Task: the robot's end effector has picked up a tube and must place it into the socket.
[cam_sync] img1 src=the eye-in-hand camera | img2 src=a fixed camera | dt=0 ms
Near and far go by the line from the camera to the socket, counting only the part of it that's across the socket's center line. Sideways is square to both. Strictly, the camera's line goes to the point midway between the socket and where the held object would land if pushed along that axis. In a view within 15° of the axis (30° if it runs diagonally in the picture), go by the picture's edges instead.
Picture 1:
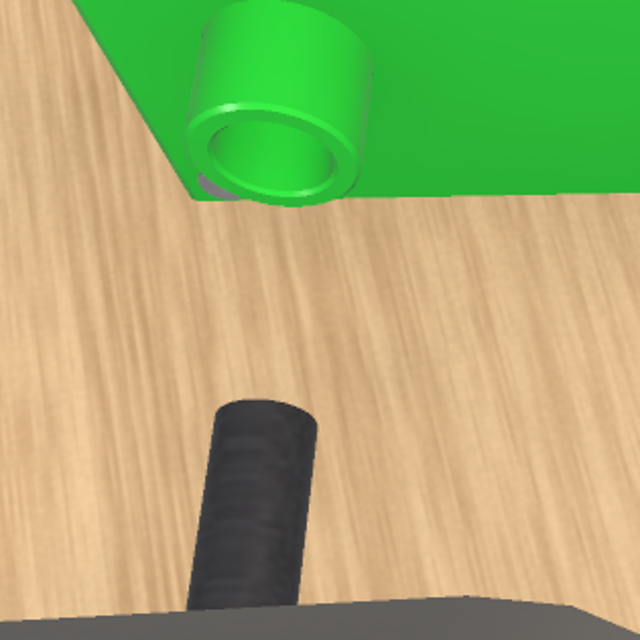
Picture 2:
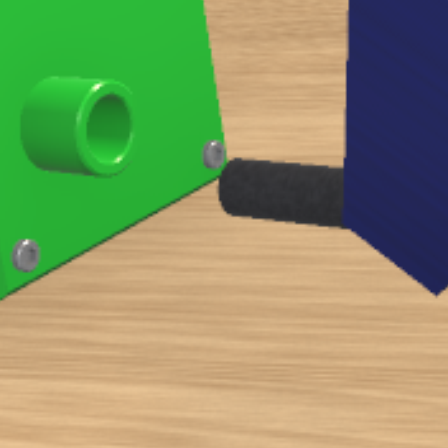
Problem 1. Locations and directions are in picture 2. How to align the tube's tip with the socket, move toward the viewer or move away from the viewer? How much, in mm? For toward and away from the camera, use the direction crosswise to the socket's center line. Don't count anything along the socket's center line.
toward, 3 mm

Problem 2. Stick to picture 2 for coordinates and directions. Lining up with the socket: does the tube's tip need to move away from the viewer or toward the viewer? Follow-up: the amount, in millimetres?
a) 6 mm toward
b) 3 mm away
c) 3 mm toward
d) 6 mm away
c
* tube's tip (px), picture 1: [266, 422]
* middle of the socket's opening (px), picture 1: [273, 160]
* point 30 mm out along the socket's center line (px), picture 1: [229, 467]
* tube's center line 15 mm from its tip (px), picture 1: [245, 585]
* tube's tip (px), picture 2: [235, 187]
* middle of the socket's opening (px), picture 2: [110, 129]
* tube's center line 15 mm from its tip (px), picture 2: [324, 196]
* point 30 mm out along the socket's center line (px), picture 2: [274, 143]
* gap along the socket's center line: 22 mm
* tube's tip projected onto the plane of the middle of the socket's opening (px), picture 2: [117, 174]
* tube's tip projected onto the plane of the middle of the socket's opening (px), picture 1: [295, 208]
